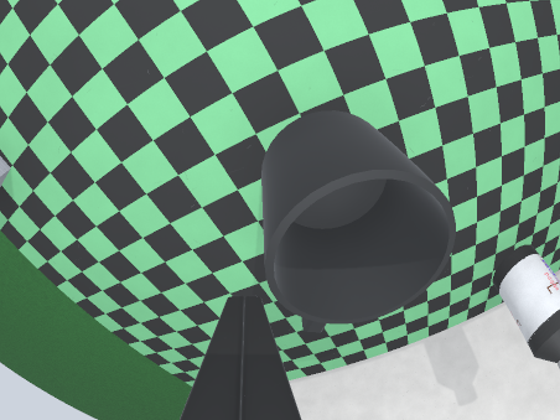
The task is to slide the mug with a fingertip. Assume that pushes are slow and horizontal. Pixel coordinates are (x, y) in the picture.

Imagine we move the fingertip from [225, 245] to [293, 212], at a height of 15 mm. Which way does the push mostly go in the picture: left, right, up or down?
right

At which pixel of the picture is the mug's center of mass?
[338, 212]

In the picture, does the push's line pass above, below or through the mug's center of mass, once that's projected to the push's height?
Through it

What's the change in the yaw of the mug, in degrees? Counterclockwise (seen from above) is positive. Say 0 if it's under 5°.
0
